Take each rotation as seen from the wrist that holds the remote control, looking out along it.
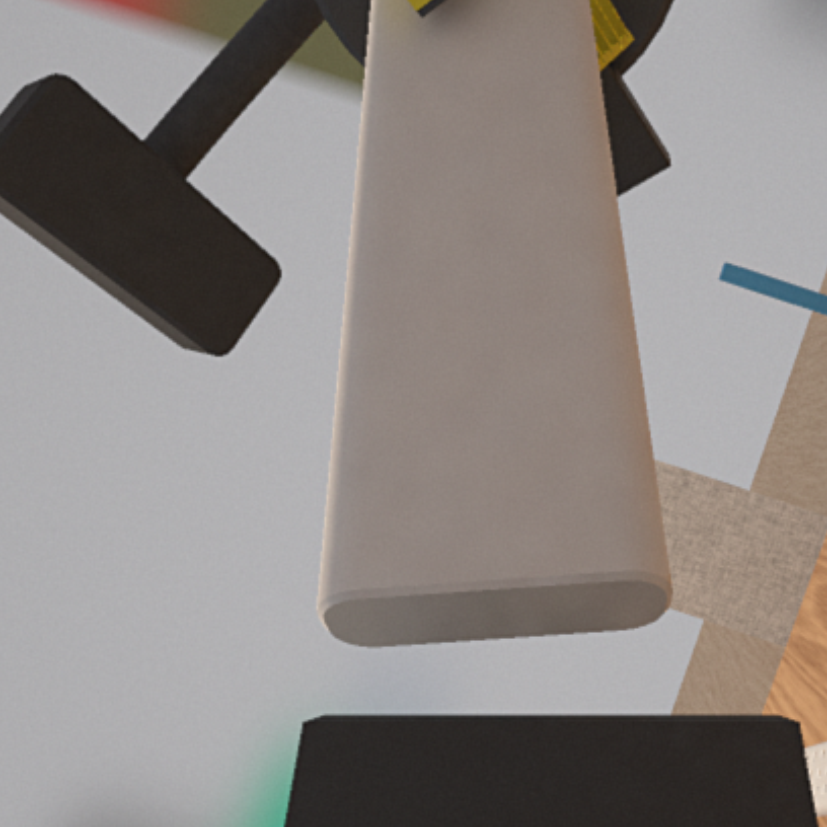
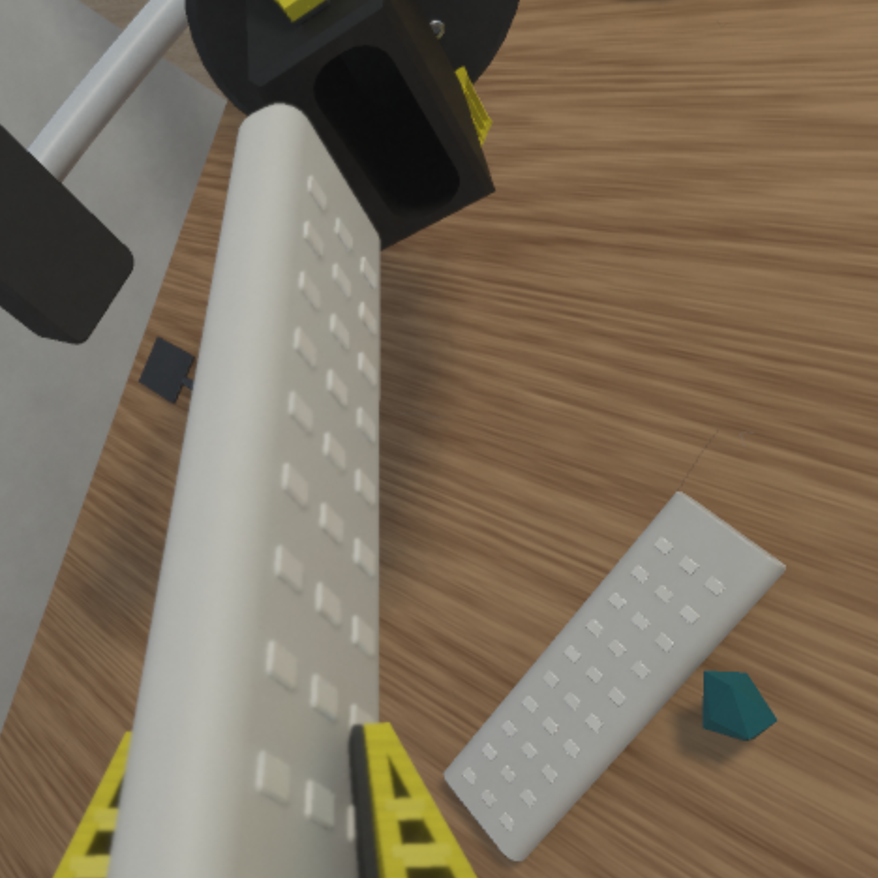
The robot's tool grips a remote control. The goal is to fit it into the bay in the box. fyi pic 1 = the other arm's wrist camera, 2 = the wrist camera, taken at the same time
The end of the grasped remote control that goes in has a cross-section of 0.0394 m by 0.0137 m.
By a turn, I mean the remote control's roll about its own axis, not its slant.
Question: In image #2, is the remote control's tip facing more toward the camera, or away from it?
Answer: Away
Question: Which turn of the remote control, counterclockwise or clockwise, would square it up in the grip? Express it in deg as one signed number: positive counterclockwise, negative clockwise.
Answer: -31.4
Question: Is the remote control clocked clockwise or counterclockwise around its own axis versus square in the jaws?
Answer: Counterclockwise
